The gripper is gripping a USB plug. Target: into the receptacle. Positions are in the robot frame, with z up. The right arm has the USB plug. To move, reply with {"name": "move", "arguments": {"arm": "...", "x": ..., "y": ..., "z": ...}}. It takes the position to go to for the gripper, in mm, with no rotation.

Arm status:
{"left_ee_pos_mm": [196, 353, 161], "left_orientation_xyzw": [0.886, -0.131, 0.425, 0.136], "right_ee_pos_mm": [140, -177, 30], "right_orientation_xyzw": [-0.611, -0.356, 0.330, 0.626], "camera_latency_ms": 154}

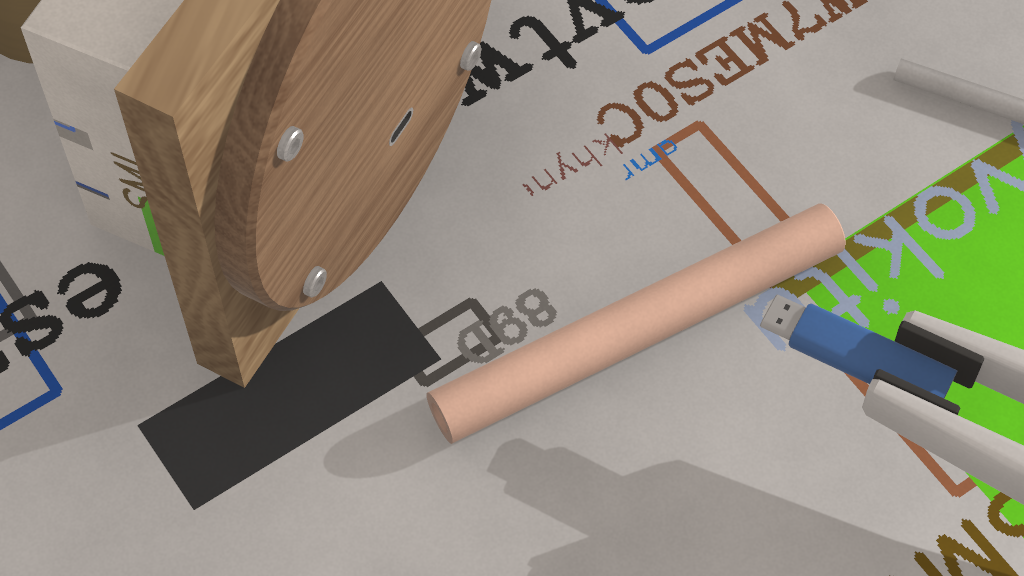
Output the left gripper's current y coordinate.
353 mm
